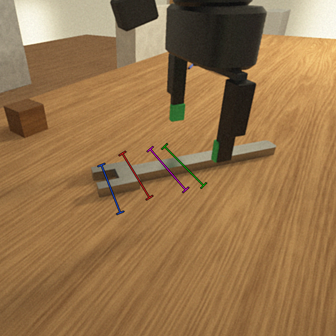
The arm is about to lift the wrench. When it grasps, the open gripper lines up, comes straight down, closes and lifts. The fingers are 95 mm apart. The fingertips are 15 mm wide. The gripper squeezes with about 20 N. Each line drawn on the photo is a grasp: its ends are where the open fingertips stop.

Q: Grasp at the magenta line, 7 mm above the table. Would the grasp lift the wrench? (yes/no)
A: yes
